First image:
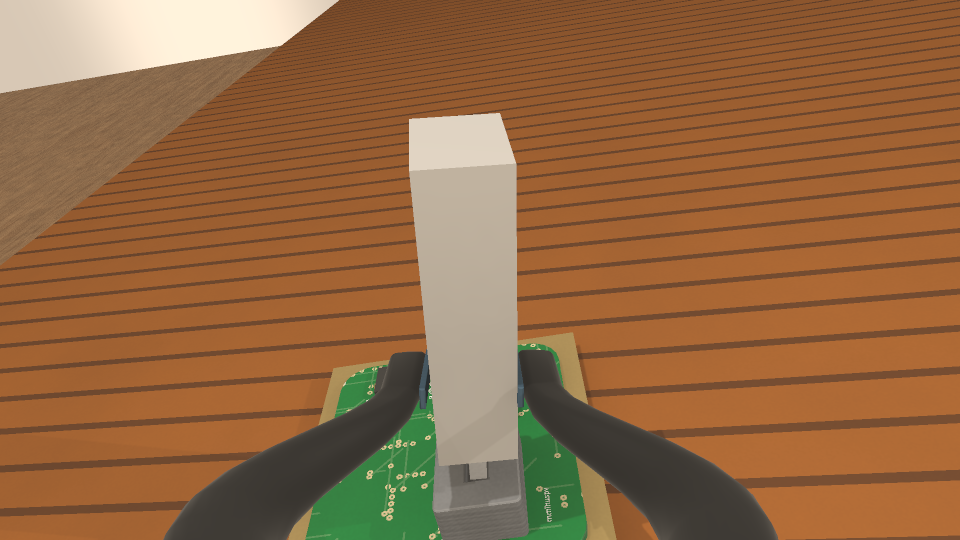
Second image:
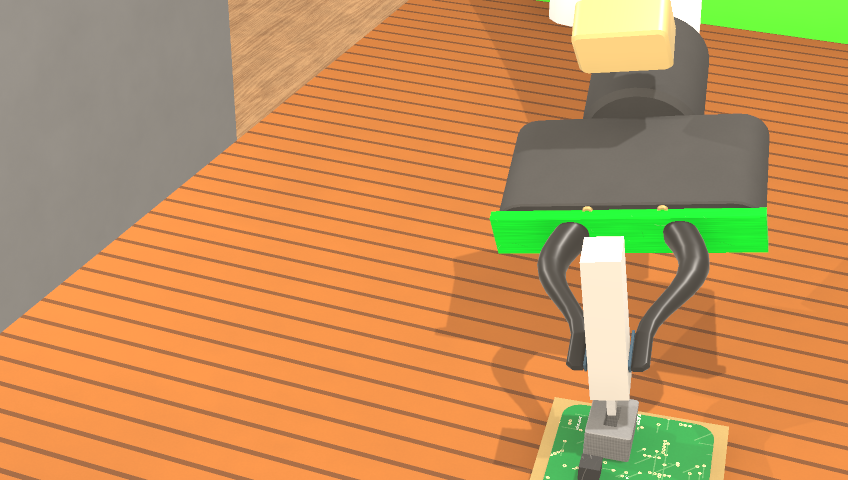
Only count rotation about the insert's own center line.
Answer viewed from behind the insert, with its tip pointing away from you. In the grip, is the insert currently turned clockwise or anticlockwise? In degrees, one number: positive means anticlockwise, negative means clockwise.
+4
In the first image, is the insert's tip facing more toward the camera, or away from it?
away
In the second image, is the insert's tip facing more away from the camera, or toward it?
away
